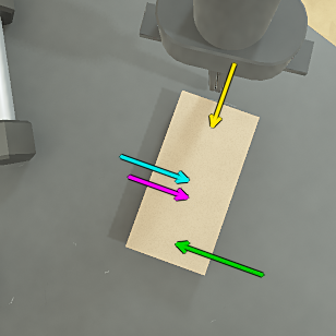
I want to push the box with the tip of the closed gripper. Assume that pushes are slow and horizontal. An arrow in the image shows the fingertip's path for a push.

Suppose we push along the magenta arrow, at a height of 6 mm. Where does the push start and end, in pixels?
From (129, 177) to (186, 197)

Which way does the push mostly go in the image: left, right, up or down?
right

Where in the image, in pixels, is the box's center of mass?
(193, 181)

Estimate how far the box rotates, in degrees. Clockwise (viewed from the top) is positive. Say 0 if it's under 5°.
-20
